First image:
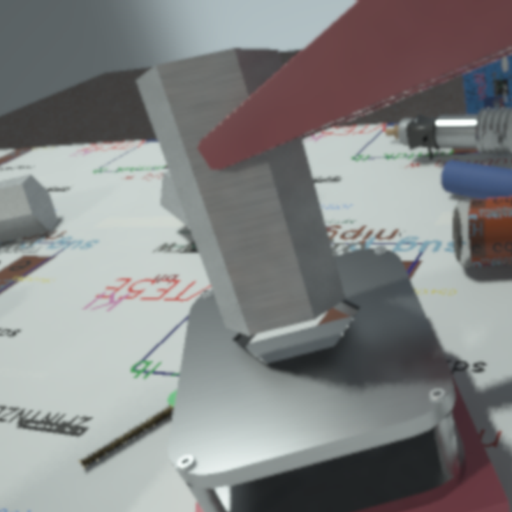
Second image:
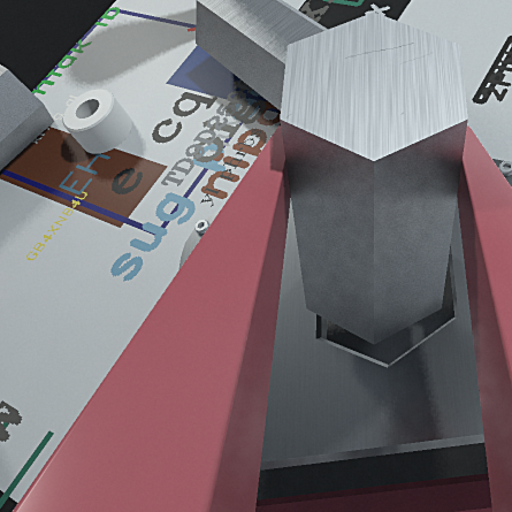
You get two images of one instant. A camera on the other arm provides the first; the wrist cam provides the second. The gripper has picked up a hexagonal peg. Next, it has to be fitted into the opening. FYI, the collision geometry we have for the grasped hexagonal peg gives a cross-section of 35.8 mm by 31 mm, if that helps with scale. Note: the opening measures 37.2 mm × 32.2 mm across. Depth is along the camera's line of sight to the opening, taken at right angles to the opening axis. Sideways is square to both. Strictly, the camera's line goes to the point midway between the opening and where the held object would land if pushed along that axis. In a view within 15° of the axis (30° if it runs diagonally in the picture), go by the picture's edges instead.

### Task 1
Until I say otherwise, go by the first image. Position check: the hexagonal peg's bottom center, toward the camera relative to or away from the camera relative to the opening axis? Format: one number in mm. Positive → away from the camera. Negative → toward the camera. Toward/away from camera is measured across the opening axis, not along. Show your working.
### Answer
The first image: bottom at (286, 313), opening at (296, 323)
The second image: bottom at (373, 274), opening at (384, 290)
Let g be the gap along the axis, d the offset away from the first image's camera, and s the offset to the right in the first image
s ≈ -1.9 mm
In the first image it looks 3.7 mm out along the axis: 0.87 g + 0.49 d = 3.7
In the second image it looks -0.4 mm across the axis (right is positive): 0.96 d - 0.27 s = -0.4
Solving: g = 4.8 mm, d = -1.0 mm
=> -1.0
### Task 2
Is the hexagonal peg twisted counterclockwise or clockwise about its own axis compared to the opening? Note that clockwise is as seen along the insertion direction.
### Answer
Clockwise
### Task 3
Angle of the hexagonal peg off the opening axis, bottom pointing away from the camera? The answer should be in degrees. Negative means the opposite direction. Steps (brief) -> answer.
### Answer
If it were straight, the hexagonal peg would be seen about 62° from end-on
It's seen about 77° from end-on
Its top leans 77 - 62 = 15° away from the camera, so its bottom points toward the camera
=> -15
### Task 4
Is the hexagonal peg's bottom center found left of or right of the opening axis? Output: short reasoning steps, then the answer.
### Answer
Bottom at (286, 313), opening at (296, 323)
Gap along the axis ≈ 4.8 mm
Pushed straight in, it lands at (291, 326)
Its miss has a component of 6.5 px left
Scale that way ≈ 3.39 px/mm
Offset = 6.5 / 3.39 = 1.9 mm
=> Left
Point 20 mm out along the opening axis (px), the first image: (275, 263)
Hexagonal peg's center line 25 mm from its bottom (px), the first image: (258, 226)
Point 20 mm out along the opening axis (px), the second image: (360, 246)
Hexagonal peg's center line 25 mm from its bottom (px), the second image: (373, 213)
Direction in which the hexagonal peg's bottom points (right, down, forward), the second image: [0.00, 0.63, 0.78]
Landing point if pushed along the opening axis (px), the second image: (379, 284)
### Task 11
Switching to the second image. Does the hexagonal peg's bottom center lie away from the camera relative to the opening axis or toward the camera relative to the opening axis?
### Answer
Away
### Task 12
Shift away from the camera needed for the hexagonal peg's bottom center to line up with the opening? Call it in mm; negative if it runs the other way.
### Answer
-2.1
